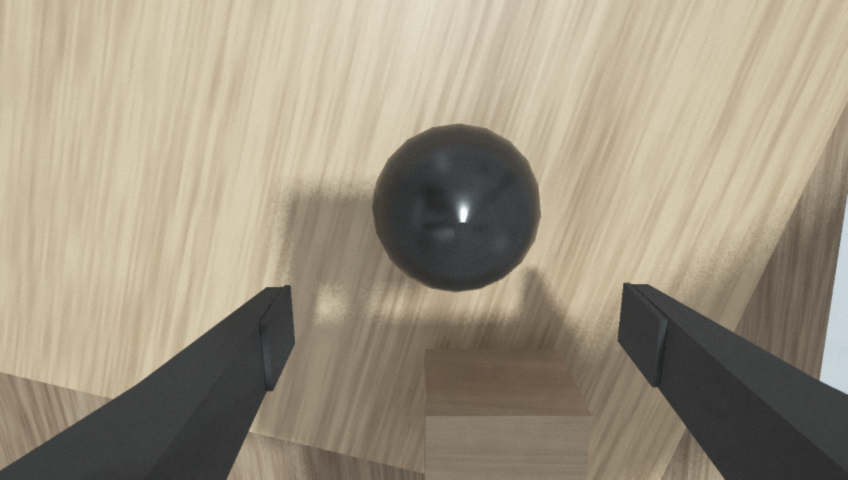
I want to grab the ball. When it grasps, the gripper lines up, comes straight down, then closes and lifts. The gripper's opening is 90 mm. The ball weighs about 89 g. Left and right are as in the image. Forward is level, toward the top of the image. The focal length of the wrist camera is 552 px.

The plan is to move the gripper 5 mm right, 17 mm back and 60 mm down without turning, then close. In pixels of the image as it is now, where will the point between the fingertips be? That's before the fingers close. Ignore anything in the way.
(458, 291)

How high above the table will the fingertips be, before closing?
46 mm

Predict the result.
It slips out as the fingers close.

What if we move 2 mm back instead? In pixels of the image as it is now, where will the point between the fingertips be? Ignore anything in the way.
(456, 319)

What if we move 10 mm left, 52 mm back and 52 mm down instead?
(421, 380)

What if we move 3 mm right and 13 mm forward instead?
(468, 268)

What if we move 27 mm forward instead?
(458, 218)

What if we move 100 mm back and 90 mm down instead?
(441, 427)

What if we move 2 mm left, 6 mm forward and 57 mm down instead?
(440, 235)

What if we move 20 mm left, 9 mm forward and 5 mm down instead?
(382, 277)
